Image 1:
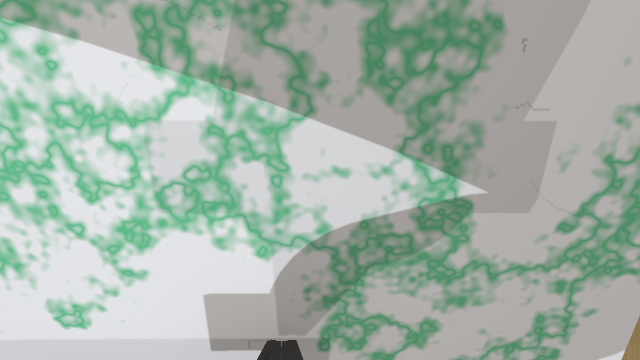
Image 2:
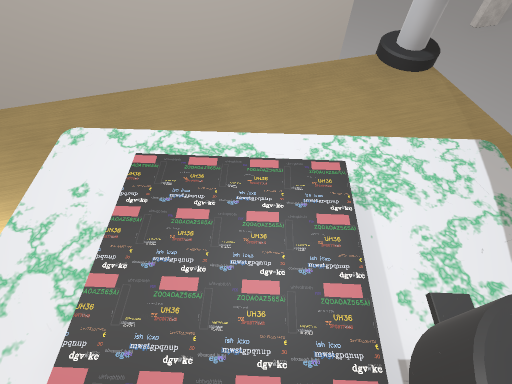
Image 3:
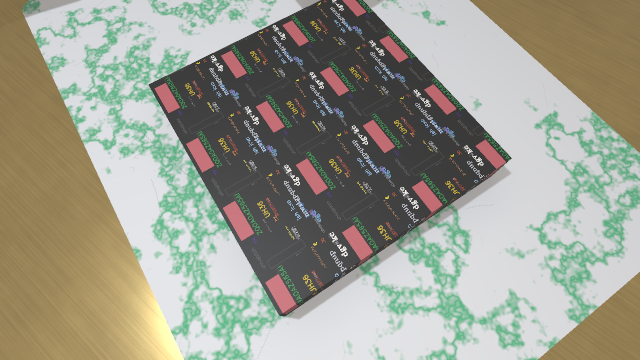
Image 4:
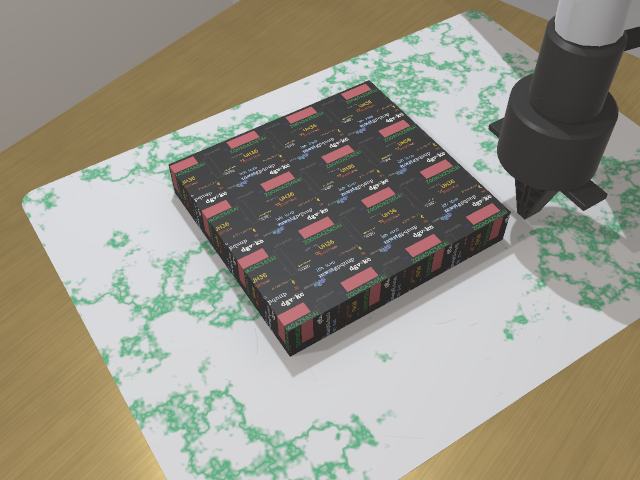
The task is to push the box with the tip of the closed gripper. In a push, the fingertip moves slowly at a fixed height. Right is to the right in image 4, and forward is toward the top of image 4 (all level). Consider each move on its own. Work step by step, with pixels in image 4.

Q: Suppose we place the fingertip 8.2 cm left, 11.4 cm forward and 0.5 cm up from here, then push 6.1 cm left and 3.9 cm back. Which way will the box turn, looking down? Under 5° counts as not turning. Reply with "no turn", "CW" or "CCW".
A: Center of mass: [334, 201]
Path: [419, 116] to [353, 146]
Looking along the push, its line passes 4.8 cm right of the center of mass.
Pushing on the right turns it counterclockwise.
Answer: CCW

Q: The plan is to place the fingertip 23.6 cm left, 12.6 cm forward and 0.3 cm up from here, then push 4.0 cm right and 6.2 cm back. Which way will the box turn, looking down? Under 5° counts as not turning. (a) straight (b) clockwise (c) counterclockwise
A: Center of mass: [334, 201]
Path: [253, 110] to [294, 156]
Looking along the push, its line passes 0.2 cm left of the center of mass.
That leaves almost no lever to turn it.
Answer: a

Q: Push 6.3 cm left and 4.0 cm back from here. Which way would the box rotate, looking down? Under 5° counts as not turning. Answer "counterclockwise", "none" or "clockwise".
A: Center of mass: [334, 201]
Path: [528, 212] to [458, 250]
Looking along the push, its line passes 9.2 cm left of the center of mass.
Pushing on the left turns it clockwise.
Answer: clockwise

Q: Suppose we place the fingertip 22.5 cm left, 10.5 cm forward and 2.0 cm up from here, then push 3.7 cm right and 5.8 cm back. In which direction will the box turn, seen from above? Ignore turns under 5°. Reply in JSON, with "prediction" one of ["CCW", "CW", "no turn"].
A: Center of mass: [334, 201]
Path: [262, 111] to [302, 156]
The line of the push goes through the center of mass.
That leaves almost no lever to turn it.
Answer: {"prediction": "no turn"}

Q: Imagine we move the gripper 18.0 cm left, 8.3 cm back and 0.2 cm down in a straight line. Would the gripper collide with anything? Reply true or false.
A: Path of the gripper's tip: [528, 212] to [311, 296]
Height above the table: 1.0 cm to 0.7 cm
After 2.1 cm, a finger hits the box at [502, 203].
Answer: true
